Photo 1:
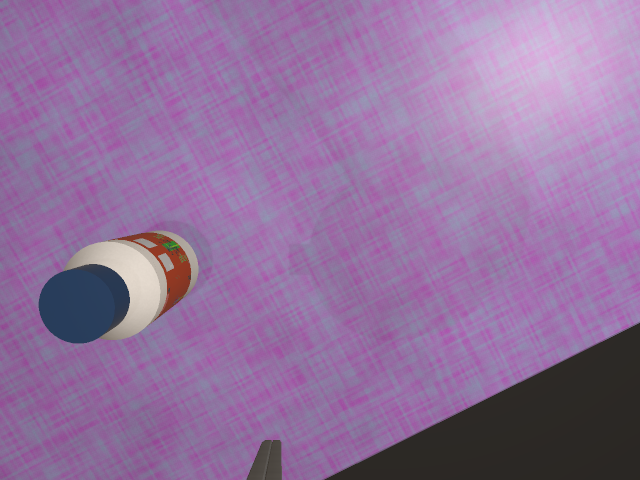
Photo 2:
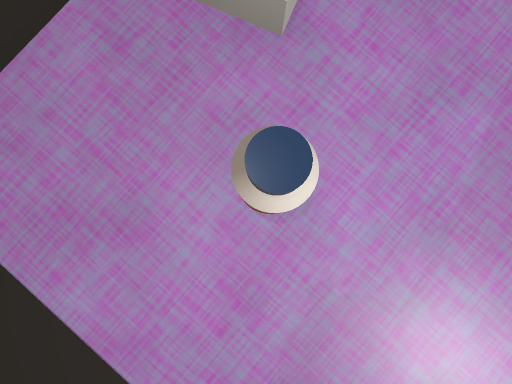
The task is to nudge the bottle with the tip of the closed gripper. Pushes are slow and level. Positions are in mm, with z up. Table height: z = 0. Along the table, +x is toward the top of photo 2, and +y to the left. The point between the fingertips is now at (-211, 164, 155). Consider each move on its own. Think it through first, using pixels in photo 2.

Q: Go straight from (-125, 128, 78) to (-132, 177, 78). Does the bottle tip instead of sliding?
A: Center of mass: (272, 174)
Path: (389, 148) to (281, 162)
The push is 78 mm up, and the edge of the base is 21 mm past the center of mass.
Tipping takes table friction over about 0.3, and most tables have more.
Answer: Yes

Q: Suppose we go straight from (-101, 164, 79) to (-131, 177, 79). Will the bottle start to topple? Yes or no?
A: Center of mass: (272, 174)
Path: (308, 94) to (279, 160)
The push is 79 mm up, and the edge of the base is 21 mm past the center of mass.
Tipping takes table friction over about 0.3, and most tables have more.
Answer: Yes
